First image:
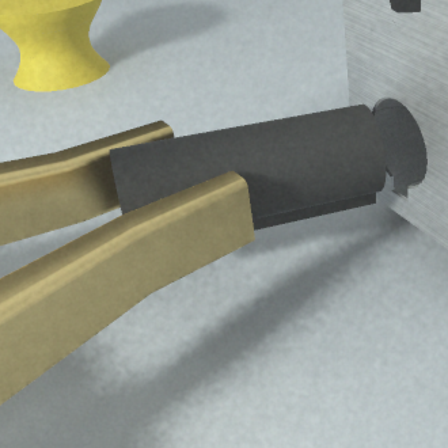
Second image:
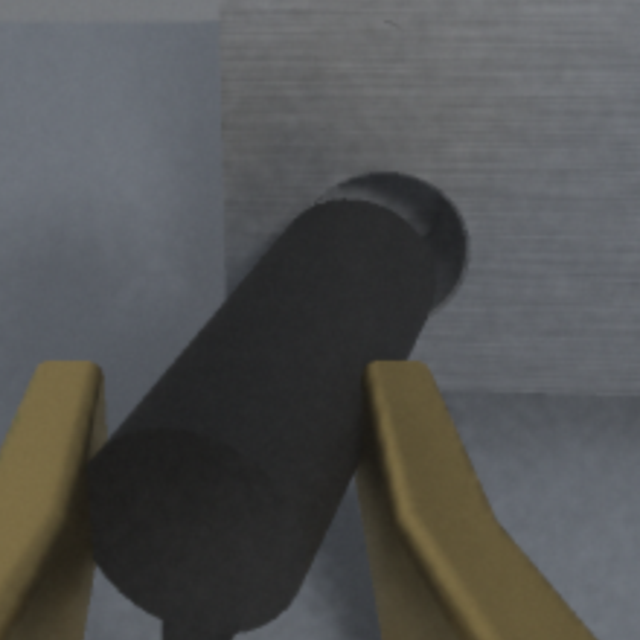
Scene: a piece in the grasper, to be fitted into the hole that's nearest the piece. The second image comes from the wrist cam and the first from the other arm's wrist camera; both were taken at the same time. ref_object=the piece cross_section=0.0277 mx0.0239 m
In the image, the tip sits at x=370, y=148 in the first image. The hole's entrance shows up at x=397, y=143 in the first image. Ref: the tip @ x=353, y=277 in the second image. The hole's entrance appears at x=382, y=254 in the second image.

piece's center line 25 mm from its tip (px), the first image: x=278, y=166
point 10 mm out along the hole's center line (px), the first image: x=366, y=154
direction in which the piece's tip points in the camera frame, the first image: [0.93, -0.20, 0.32]
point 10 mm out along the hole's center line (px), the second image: x=384, y=282
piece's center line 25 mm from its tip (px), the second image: x=303, y=355
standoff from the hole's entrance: 6.1 mm
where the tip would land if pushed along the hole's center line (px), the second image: x=353, y=260
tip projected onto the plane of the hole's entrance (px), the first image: x=388, y=141

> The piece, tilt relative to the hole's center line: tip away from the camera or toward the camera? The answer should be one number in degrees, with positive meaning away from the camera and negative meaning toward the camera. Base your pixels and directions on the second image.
2

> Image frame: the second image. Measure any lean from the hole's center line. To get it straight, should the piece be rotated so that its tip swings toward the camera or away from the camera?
Toward the camera

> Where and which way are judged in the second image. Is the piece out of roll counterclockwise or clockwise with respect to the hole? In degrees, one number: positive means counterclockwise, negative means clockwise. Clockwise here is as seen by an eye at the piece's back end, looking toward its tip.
-1

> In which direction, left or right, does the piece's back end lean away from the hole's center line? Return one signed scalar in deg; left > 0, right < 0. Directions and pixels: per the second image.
15

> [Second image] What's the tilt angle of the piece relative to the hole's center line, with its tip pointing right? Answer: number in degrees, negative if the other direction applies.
15

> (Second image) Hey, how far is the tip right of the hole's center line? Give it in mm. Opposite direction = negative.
-4.2

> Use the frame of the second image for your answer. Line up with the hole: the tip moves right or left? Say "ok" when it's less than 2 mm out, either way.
right

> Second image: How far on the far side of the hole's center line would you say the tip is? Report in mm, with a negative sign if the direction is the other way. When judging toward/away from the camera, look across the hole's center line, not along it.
0.8

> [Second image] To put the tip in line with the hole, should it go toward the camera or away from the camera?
toward
